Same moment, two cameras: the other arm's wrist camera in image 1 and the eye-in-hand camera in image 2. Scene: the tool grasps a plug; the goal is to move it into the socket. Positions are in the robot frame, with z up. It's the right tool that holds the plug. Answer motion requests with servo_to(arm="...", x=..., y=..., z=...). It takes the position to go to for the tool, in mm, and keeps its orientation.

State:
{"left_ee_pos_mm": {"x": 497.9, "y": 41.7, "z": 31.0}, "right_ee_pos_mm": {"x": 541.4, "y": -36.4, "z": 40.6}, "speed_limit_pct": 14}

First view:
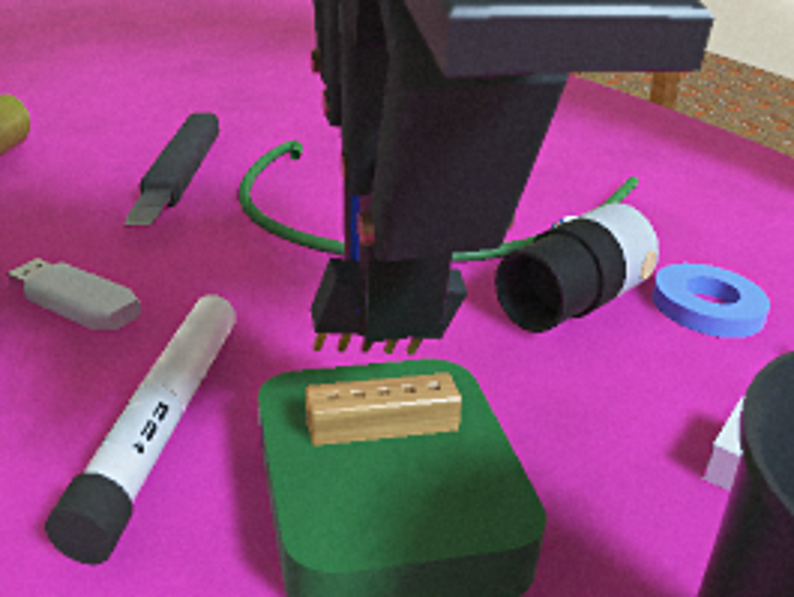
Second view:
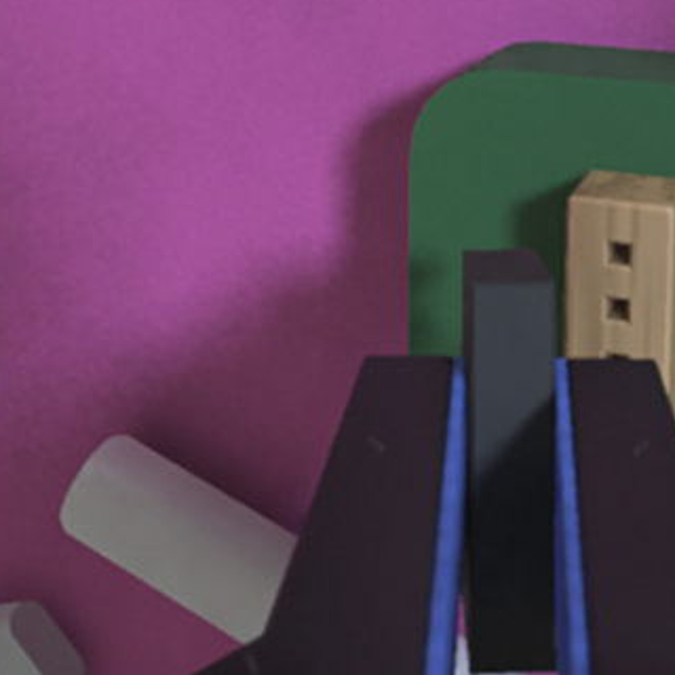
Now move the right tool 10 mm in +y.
servo_to(arm="right", x=541.4, y=-26.4, z=40.6)
